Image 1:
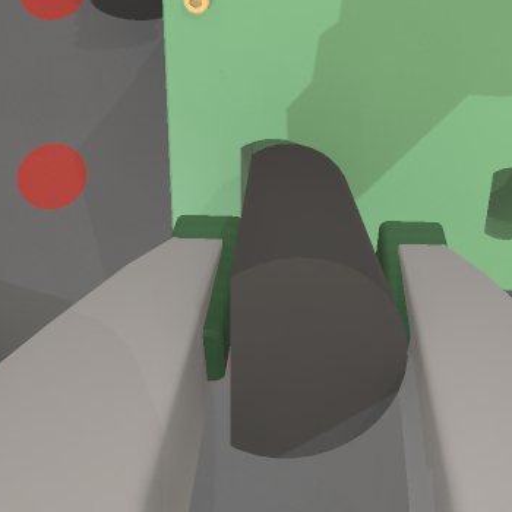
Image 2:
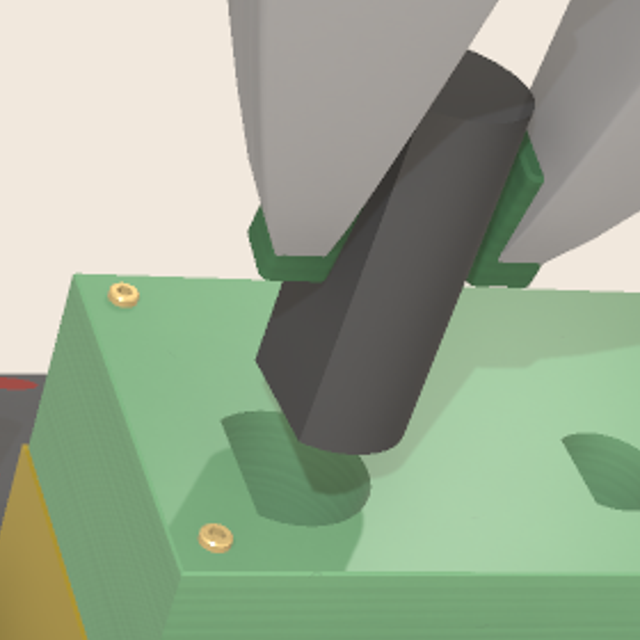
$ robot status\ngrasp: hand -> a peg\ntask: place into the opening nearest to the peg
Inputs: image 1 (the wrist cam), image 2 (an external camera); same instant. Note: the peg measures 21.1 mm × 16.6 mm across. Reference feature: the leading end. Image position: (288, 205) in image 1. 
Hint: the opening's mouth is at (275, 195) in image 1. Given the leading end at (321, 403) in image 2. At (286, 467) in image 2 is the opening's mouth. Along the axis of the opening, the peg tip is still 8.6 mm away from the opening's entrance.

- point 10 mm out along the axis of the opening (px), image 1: (270, 218)
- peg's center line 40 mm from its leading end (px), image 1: (295, 335)
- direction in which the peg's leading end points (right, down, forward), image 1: [-0.15, -0.25, 0.95]
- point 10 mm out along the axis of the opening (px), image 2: (307, 404)
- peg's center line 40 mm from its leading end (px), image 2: (430, 112)
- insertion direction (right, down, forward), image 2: [-0.18, 0.76, 0.63]
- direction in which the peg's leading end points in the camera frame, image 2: [-0.23, 0.81, 0.54]
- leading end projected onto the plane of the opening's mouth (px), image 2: (302, 457)
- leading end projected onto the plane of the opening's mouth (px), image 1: (291, 185)
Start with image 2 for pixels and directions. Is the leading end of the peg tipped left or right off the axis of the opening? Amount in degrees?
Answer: left, 1.0°
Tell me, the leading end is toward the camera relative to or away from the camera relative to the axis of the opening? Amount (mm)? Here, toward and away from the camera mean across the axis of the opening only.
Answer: away, 3 mm
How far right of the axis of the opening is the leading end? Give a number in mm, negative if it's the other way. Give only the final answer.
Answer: 2
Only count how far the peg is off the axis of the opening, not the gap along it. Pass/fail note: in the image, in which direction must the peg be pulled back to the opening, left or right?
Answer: Left
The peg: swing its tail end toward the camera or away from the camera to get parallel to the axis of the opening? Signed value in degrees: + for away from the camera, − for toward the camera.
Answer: -6.4
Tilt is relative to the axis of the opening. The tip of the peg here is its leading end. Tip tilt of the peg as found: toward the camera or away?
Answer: As found, the tip is tilted 6.4° toward the camera.
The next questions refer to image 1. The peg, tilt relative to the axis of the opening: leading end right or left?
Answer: left
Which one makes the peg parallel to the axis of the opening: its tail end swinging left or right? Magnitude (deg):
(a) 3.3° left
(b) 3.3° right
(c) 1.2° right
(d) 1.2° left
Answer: a
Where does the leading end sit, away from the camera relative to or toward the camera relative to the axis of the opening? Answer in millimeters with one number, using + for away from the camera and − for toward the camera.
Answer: -2
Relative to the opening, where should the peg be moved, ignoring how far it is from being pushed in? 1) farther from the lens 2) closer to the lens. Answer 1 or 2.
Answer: 1
